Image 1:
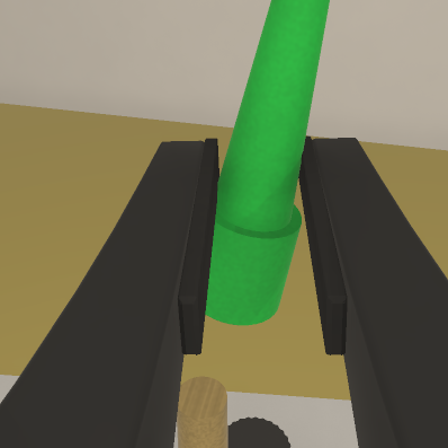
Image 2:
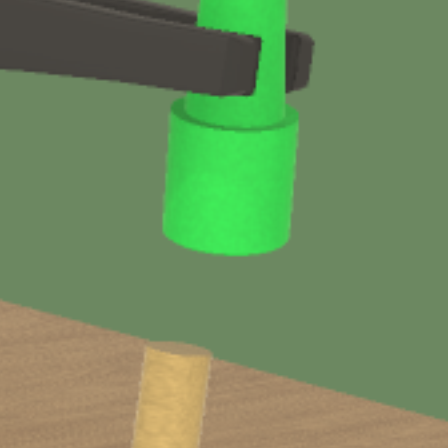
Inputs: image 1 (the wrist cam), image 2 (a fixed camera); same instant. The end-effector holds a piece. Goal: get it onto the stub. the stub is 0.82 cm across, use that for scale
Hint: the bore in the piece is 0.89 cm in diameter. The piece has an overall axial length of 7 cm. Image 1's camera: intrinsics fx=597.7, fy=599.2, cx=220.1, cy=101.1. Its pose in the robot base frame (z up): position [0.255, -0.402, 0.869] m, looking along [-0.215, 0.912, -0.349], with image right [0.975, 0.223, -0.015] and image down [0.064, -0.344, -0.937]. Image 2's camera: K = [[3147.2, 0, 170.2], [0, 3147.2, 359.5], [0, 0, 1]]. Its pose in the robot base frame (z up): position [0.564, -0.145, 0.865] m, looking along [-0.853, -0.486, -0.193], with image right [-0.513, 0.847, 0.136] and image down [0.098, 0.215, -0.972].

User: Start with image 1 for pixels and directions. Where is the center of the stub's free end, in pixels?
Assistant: [201, 396]

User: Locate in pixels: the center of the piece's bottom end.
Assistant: [232, 292]

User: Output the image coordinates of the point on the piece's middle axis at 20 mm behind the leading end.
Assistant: [258, 181]

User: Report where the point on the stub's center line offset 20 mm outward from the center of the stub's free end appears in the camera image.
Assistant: [197, 292]

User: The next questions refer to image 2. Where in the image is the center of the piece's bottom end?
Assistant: [225, 234]

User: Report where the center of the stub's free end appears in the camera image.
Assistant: [179, 348]

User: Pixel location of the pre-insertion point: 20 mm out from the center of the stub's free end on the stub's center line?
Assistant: [201, 188]

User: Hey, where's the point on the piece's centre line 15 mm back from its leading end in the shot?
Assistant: [234, 114]

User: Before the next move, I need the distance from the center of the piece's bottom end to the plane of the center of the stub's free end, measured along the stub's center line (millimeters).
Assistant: 15.8

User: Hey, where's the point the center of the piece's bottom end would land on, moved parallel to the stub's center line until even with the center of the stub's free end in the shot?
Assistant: [207, 362]

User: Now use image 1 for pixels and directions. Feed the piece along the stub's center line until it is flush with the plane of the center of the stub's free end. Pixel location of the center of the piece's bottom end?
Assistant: [232, 370]

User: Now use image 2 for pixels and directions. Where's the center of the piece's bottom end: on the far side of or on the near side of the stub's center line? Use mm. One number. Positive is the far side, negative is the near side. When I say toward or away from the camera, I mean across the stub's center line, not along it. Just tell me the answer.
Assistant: -6.4

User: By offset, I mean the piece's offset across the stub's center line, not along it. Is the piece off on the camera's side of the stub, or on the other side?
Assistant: the camera's side

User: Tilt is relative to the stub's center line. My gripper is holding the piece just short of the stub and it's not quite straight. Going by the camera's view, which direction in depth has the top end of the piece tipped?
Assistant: Toward the camera

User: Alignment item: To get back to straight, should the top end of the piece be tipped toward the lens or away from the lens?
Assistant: The top end should be tipped 11° away from the lens.

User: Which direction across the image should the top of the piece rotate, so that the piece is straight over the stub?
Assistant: Right

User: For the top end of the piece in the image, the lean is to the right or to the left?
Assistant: left
